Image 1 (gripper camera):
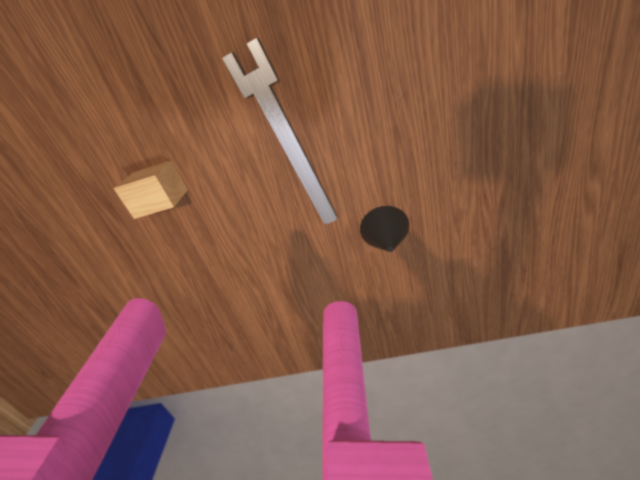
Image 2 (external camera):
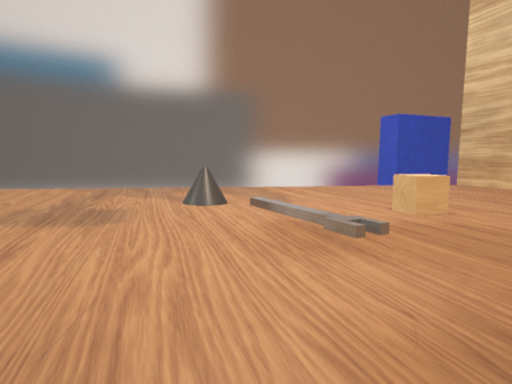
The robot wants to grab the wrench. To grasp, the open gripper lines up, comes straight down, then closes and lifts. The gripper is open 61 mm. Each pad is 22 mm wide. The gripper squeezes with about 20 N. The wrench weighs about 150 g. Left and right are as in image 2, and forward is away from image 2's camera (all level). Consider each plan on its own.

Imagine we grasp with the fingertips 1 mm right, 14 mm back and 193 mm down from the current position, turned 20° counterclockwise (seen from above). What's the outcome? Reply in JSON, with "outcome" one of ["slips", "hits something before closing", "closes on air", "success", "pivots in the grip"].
{"outcome": "success"}

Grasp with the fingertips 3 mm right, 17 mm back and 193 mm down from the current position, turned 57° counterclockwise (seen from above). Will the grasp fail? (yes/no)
yes

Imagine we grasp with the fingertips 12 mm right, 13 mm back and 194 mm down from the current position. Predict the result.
It's held firmly, and lifts cleanly.

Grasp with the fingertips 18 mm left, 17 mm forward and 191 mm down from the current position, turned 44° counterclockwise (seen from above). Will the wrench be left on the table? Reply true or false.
true

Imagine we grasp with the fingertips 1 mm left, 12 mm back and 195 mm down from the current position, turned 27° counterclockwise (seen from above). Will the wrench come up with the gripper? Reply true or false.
true

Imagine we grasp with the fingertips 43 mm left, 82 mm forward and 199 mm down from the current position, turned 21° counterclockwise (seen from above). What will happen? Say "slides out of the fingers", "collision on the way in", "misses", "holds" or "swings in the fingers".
collision on the way in

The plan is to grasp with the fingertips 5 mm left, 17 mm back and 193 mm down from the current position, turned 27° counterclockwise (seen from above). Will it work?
Yes
